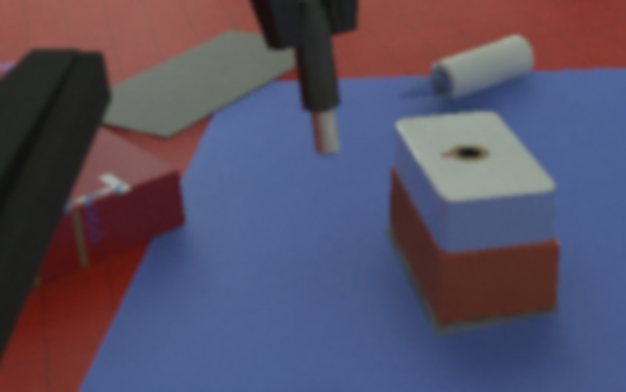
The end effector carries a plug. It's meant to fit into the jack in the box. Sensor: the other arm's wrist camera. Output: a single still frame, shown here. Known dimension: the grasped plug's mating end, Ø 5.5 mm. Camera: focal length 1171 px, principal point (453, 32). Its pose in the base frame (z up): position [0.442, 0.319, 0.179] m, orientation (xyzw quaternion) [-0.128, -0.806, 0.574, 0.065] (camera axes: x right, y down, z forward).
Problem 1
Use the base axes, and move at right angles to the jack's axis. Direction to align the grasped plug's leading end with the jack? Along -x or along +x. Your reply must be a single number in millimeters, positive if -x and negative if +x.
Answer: 34.9

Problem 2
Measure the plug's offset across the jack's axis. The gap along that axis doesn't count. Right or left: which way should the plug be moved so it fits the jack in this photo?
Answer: right

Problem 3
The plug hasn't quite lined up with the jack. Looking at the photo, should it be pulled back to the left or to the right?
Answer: It should be pulled back to the right.

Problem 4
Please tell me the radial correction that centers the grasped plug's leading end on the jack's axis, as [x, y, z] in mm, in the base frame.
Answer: [-34.9, -6.5, -2.5]

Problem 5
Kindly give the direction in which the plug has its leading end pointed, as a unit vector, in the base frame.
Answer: [-0.03, 0.17, -0.98]

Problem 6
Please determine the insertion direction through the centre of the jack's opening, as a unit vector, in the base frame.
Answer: [0.07, 0.00, -1.00]

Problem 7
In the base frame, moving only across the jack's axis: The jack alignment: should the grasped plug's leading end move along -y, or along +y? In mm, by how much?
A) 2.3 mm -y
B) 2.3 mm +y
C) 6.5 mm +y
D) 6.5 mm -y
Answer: D

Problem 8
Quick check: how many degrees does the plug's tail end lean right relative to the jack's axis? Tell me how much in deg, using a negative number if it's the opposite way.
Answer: -8

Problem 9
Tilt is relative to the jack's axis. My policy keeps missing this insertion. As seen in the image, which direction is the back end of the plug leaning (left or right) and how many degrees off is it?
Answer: Left, 8 degrees

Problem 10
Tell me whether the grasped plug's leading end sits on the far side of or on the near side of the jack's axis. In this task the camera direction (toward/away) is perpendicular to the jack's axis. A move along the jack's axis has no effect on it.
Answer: near side

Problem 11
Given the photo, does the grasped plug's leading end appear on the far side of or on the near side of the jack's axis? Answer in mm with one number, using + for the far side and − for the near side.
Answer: -14.9
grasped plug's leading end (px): (328, 153)
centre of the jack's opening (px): (469, 153)
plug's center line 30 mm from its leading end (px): (309, 22)
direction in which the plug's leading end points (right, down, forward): [0.12, 0.98, 0.18]
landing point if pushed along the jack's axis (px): (328, 179)
